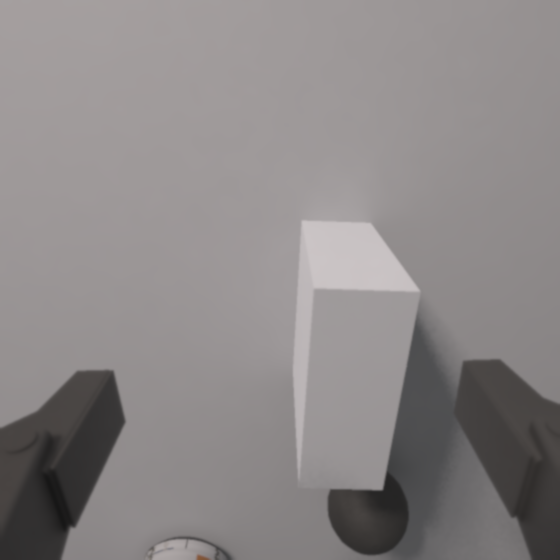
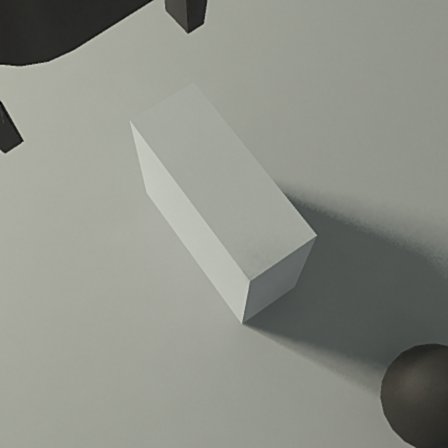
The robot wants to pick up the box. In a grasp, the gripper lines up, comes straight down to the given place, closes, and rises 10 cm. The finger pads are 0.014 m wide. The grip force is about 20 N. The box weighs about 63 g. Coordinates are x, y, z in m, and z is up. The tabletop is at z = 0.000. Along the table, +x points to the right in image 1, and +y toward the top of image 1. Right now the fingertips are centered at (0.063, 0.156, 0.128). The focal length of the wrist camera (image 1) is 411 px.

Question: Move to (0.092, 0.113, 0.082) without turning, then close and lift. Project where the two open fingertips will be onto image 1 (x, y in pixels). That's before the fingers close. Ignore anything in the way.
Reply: (263, 406) and (467, 400)

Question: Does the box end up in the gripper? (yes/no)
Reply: no

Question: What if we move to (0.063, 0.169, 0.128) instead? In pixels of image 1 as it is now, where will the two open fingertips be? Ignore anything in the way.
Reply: (110, 344) and (469, 334)

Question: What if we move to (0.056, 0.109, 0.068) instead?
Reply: (173, 390) and (358, 385)

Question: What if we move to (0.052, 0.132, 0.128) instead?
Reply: (91, 475) and (395, 468)

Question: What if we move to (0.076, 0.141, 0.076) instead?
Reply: (217, 331) and (429, 325)
